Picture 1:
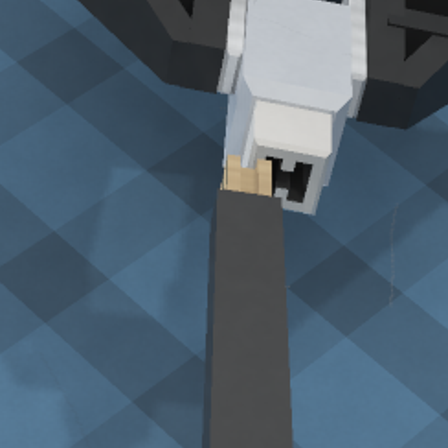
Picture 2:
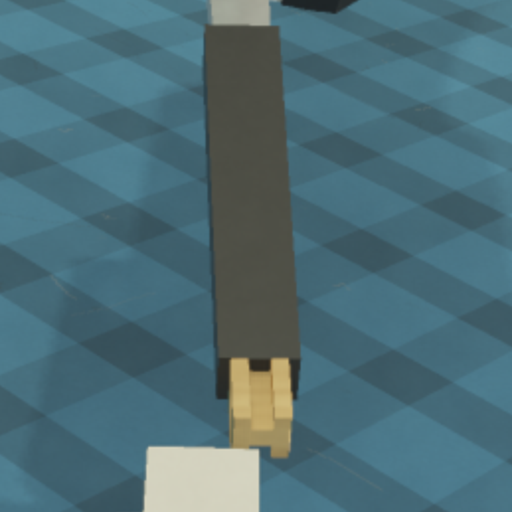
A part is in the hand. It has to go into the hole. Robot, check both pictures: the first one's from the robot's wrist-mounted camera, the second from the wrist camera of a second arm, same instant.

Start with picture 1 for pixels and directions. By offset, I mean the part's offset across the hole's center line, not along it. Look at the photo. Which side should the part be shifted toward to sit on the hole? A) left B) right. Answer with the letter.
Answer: B
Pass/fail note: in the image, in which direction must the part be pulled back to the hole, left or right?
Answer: Right
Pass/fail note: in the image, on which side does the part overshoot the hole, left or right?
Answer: Left
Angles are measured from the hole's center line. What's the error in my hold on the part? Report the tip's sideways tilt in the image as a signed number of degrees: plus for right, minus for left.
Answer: -2.3°
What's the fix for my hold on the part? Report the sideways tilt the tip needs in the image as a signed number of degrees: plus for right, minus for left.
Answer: 2.3°
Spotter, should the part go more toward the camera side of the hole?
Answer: No
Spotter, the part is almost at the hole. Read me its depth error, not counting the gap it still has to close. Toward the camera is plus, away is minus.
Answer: +2.0 mm
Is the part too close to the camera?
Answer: Yes.
